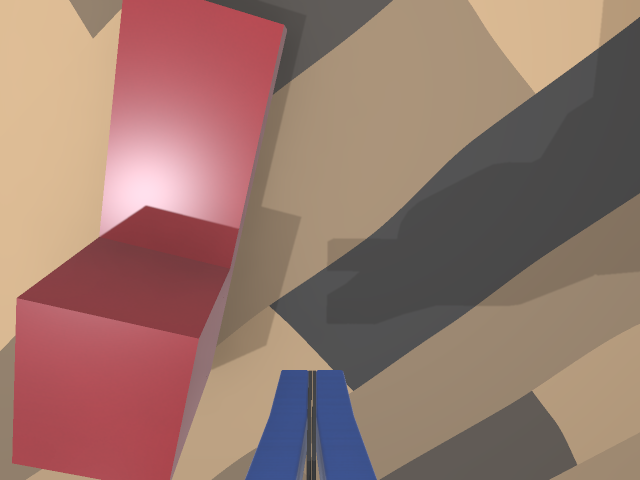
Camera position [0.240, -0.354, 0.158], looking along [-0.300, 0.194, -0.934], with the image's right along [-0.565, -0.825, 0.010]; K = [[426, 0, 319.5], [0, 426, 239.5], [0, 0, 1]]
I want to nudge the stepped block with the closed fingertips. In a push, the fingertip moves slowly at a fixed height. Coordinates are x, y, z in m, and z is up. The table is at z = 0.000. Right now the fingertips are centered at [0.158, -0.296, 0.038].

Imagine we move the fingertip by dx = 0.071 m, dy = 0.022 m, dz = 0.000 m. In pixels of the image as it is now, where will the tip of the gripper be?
[124, 266]

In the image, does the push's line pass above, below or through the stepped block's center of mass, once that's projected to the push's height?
Above it

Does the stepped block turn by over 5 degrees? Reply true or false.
true

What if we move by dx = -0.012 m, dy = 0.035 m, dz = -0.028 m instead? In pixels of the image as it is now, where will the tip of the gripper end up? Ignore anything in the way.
[262, 400]

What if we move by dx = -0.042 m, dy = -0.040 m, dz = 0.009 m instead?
[478, 433]

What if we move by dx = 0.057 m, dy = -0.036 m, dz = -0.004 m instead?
[304, 196]

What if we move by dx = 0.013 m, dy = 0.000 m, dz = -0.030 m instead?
[294, 314]
